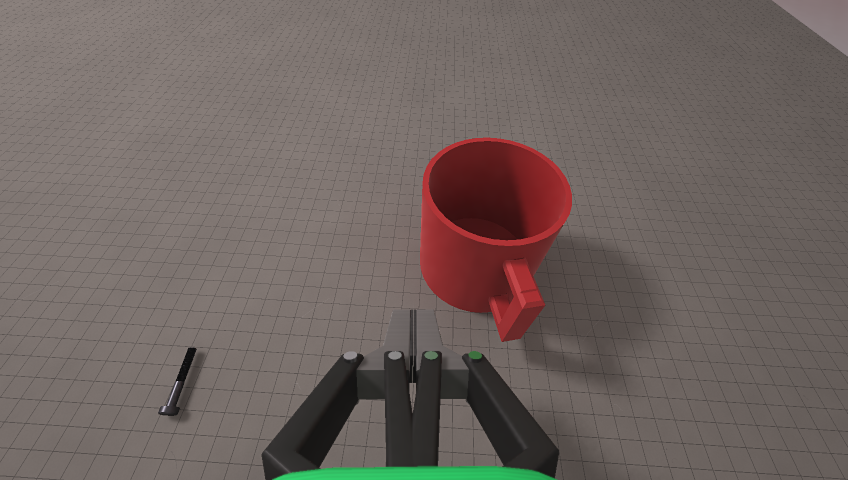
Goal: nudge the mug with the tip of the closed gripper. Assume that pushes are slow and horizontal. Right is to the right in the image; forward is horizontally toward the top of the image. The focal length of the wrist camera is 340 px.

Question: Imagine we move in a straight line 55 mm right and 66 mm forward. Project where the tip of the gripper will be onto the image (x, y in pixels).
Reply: (511, 212)

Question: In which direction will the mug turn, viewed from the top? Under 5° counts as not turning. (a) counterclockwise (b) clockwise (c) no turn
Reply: a

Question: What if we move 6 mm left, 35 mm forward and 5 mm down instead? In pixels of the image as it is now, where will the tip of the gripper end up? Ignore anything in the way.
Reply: (403, 261)
